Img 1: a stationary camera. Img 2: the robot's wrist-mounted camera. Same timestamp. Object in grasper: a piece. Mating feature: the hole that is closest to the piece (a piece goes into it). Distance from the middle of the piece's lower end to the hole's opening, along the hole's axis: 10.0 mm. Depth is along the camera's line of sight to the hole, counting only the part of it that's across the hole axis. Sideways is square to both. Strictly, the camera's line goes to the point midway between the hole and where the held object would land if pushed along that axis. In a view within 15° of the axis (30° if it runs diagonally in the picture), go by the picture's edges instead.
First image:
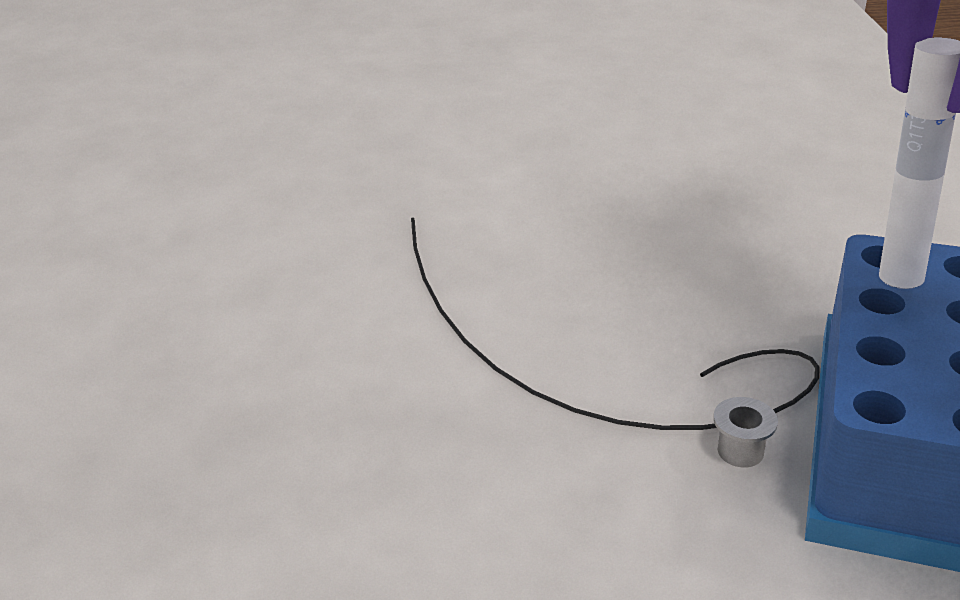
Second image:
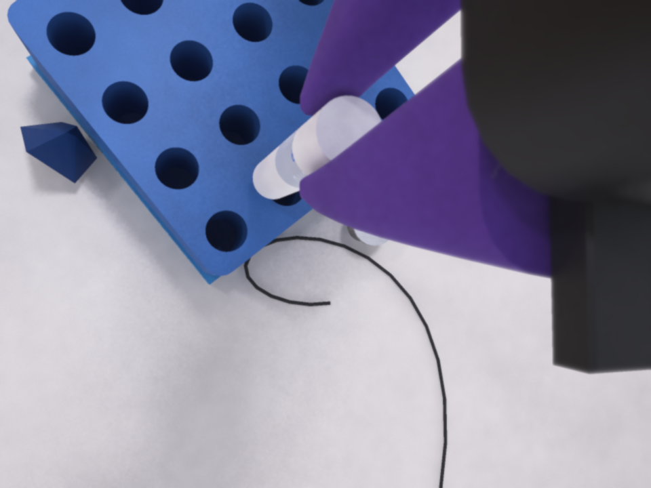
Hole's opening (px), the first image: (881, 301)
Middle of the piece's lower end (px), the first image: (901, 278)
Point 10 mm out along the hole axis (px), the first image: (885, 283)
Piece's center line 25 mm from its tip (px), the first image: (909, 231)
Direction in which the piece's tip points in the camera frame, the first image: [0.07, 0.83, 0.55]
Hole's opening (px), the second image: (286, 186)
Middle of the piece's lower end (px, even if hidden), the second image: (272, 179)
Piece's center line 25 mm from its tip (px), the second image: (283, 172)
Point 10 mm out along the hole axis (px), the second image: (290, 182)
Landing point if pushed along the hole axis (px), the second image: (268, 182)
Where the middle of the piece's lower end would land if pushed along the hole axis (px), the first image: (897, 295)

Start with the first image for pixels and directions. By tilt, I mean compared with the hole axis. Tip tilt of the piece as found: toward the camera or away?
As found, the tip is tilted 2° toward the camera.

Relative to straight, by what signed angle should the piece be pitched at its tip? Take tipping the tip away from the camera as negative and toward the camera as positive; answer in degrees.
-2°

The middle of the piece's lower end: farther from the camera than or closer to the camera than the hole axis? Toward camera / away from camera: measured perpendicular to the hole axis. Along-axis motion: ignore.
Farther

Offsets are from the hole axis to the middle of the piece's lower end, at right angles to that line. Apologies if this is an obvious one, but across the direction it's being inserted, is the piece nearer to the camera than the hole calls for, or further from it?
further

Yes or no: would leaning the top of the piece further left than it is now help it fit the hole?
no

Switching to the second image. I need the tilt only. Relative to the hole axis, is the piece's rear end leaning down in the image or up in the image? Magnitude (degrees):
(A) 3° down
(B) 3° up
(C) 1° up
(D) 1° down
A

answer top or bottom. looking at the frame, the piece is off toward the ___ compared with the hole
top

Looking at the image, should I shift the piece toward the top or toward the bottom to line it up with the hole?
Shift it toward the bottom of the image.
